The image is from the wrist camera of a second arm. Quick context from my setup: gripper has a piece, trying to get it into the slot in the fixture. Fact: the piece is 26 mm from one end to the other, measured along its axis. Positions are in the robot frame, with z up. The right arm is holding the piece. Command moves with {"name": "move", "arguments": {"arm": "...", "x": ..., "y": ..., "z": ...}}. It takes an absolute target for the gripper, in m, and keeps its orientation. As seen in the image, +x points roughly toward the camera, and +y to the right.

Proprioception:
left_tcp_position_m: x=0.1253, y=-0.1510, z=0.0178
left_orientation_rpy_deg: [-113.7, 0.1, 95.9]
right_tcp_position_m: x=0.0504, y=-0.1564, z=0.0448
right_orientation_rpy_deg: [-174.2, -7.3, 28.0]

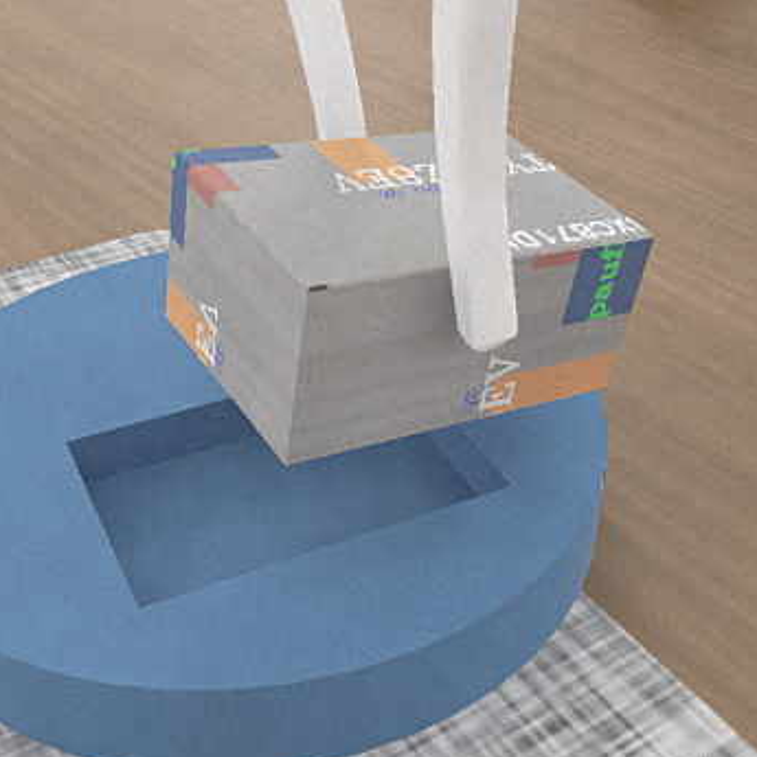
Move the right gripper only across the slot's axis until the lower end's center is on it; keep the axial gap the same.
{"name": "move", "arguments": {"arm": "right", "x": 0.0592, "y": -0.1715, "z": 0.0448}}
